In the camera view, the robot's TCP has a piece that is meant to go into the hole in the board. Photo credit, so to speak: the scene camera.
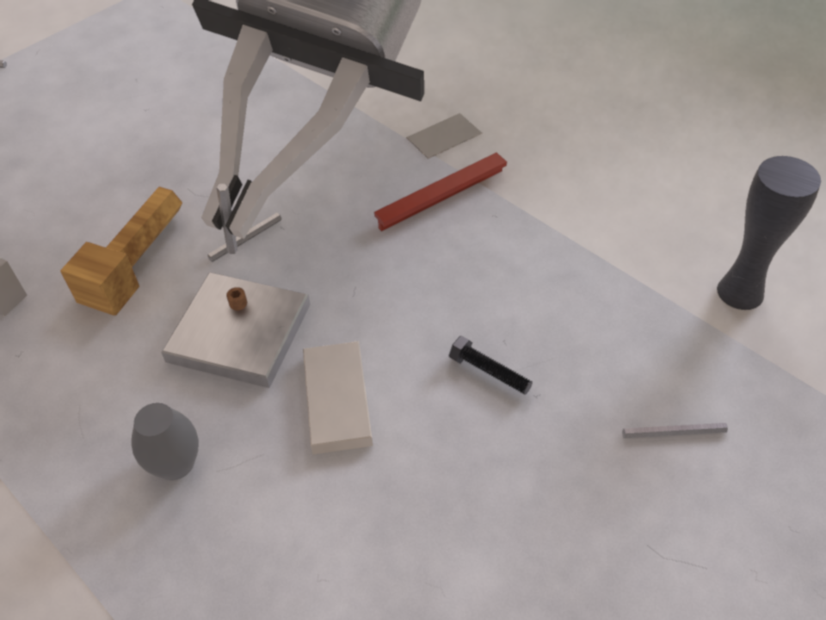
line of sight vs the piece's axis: 37 deg
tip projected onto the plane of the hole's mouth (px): (240, 280)
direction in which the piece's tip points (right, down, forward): [-0.08, 0.54, 0.84]
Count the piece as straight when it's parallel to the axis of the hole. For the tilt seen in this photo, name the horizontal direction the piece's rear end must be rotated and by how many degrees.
Left, 4°
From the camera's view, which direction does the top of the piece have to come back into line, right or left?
Left
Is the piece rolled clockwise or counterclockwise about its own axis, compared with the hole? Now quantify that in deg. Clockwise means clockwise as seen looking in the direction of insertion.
Unclear from this view: somewhere between 8 deg clockwise and 23 deg counterclockwise. A closer look or another angle would help.
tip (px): (232, 250)
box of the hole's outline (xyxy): [230, 290, 240, 298]
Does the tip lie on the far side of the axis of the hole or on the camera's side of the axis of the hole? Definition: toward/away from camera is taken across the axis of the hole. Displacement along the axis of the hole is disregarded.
far side
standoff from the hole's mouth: 22.3 mm
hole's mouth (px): (235, 294)
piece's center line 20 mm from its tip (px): (228, 225)
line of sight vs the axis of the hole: 42 deg
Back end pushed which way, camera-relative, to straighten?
Away from the camera.
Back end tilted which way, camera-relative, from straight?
Toward the camera.
